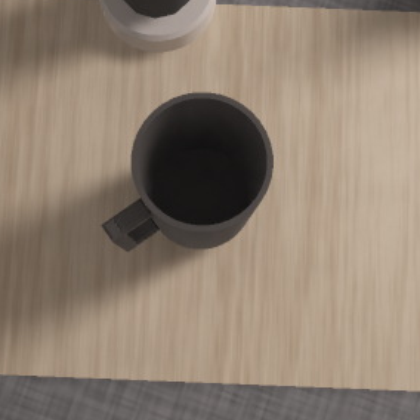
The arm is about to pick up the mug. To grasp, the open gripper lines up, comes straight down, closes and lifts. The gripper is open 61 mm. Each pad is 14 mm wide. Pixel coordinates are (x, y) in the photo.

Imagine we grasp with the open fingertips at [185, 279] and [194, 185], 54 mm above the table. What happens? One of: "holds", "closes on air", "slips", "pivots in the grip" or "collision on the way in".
holds
